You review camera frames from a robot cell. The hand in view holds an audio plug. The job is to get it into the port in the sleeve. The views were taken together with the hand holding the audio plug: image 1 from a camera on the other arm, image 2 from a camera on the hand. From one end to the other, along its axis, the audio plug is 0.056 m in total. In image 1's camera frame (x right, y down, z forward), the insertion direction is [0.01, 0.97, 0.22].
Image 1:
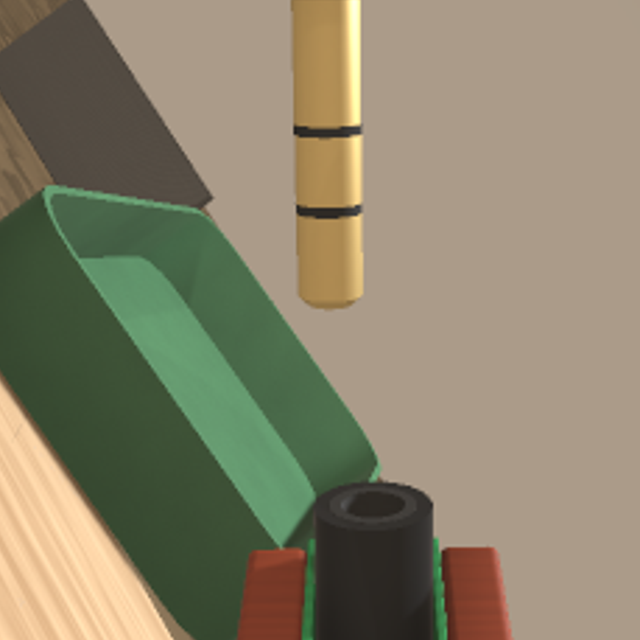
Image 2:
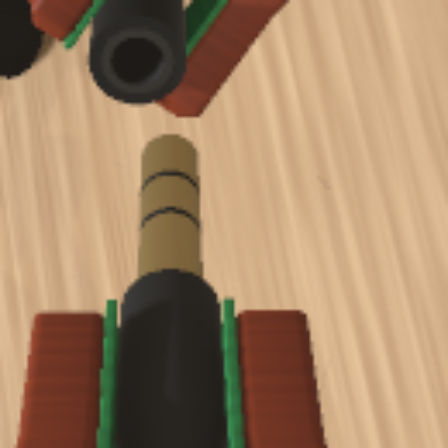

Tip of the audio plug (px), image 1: (330, 303)
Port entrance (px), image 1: (373, 504)
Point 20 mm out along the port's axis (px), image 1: (371, 315)
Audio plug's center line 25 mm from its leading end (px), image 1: (326, 42)
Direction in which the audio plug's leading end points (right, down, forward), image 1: [0.01, 0.98, 0.22]
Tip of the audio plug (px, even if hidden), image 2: (169, 155)
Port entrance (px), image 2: (137, 61)
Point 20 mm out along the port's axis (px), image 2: (134, 138)
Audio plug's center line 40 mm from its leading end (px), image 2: (170, 377)
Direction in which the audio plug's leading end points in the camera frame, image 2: [0.00, -0.40, 0.92]
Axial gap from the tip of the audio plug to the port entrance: 21.6 mm
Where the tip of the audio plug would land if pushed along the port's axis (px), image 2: (169, 70)
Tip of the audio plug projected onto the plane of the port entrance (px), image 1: (334, 510)

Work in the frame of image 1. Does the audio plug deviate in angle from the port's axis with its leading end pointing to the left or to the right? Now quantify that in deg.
0°

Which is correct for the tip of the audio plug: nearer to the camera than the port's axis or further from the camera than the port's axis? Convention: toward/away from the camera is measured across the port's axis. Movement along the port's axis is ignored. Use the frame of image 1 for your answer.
Nearer

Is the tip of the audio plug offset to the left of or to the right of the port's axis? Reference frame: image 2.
Right

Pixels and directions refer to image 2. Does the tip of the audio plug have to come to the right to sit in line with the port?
No
